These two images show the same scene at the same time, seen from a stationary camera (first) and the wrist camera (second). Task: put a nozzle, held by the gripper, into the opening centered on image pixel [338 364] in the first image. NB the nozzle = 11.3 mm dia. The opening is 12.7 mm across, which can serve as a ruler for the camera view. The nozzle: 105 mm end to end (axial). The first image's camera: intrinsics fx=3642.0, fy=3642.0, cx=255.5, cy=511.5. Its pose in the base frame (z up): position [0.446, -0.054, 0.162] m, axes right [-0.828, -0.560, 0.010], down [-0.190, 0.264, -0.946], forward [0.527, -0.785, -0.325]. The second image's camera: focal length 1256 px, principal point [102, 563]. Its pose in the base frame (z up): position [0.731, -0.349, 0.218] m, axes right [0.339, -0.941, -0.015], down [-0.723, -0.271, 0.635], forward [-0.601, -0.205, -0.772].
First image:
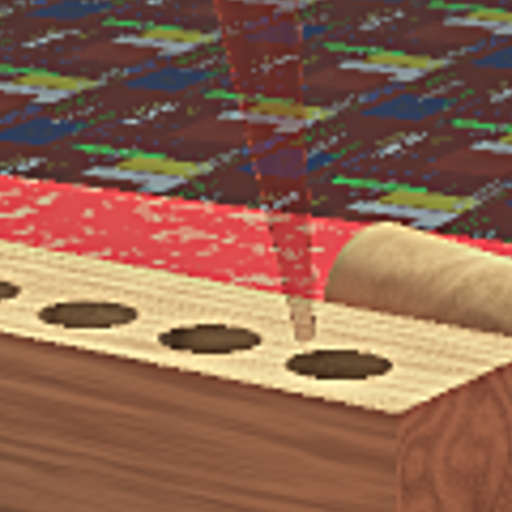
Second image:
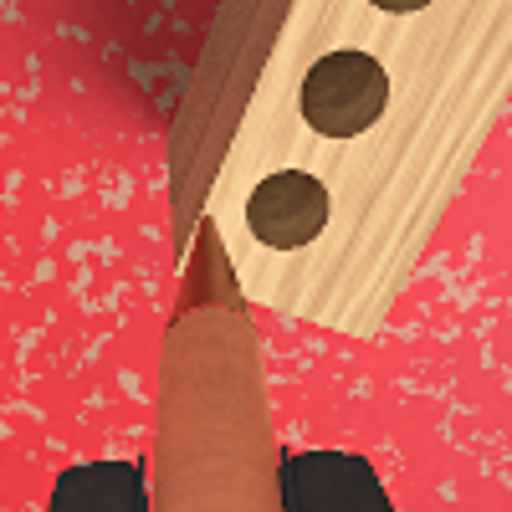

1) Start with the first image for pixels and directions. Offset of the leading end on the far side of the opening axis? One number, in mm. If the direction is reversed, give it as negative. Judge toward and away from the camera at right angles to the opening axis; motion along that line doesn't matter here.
-11.9
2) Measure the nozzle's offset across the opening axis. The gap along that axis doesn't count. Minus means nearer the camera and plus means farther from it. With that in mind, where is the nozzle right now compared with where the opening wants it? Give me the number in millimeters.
-11.9 mm
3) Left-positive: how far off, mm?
3.8 mm
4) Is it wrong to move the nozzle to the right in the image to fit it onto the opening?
No
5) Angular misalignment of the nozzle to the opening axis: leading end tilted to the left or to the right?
Right
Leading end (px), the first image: [306, 339]
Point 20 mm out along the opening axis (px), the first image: [341, 198]
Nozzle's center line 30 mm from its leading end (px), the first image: [268, 82]
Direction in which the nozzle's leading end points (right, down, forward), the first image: [0.14, 0.93, 0.33]
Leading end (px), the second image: [207, 222]
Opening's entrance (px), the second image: [288, 210]
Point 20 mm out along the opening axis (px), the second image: [302, 271]
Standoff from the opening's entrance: 6.5 mm
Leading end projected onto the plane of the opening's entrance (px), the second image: [205, 203]
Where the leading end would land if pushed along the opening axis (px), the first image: [305, 394]
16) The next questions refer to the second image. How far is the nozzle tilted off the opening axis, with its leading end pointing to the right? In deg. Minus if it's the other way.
1
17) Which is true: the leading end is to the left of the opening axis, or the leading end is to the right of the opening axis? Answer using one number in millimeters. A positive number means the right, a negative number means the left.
-11.8
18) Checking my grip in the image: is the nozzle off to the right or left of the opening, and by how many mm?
Left, 11.8 mm
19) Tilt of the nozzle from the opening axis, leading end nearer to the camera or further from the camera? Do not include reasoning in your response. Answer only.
Further
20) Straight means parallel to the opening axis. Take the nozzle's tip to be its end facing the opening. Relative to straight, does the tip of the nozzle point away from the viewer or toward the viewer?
away
